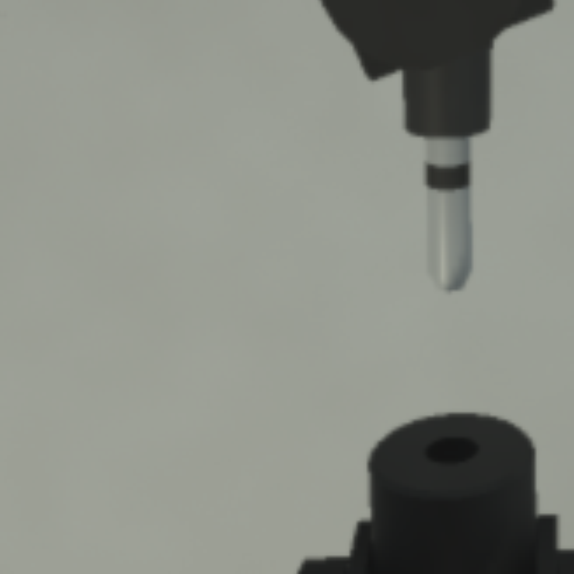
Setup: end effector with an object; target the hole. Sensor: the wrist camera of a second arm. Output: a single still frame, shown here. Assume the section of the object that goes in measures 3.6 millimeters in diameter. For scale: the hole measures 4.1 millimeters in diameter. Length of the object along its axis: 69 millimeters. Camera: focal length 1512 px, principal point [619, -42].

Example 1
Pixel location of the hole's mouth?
[451, 450]

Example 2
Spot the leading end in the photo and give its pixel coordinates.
[450, 286]

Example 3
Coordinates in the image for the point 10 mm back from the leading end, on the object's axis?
[448, 165]

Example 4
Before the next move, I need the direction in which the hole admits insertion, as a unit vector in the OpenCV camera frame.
[0.02, 0.98, 0.18]

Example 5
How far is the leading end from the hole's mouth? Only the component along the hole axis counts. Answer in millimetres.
9 mm

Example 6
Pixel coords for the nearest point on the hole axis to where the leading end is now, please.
[447, 334]

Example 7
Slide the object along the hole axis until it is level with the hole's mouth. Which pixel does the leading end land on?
[454, 394]

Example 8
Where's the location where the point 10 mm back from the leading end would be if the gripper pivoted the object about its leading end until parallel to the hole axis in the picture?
[445, 166]

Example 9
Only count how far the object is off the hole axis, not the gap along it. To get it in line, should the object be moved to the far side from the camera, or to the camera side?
To the camera side, 9 mm.

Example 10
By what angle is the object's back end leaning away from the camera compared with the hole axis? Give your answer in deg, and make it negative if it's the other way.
2

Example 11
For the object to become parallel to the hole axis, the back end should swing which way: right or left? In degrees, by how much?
1° left

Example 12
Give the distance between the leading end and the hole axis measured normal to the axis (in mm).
9
